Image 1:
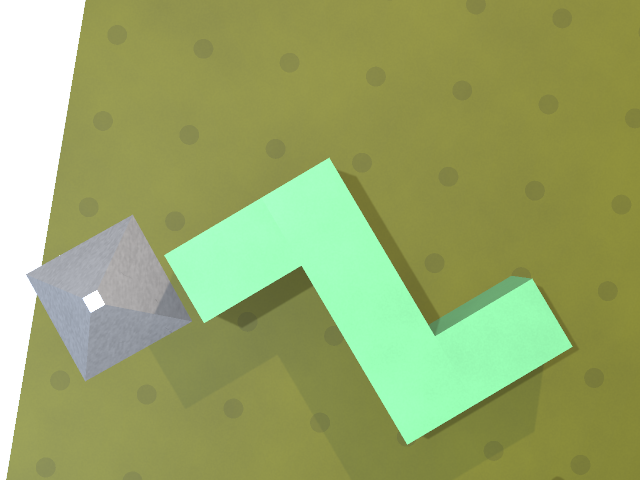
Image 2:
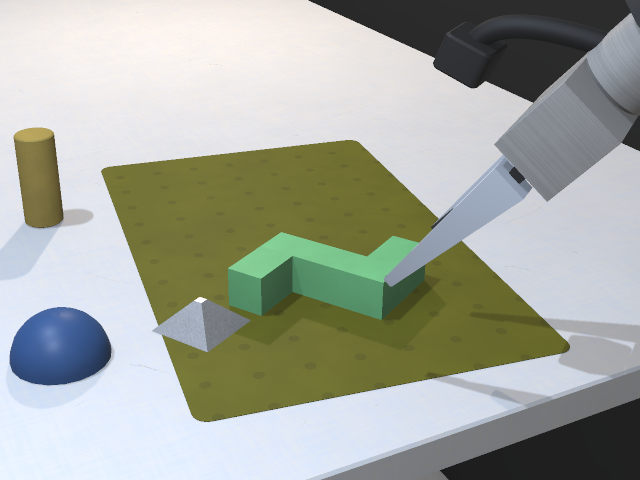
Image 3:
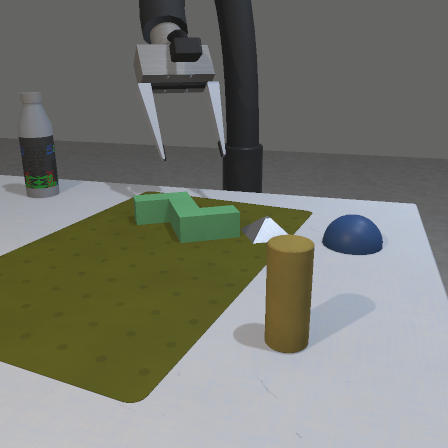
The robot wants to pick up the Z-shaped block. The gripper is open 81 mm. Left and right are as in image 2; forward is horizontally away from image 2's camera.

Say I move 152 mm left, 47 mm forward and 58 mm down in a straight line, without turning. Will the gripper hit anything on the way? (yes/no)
yes
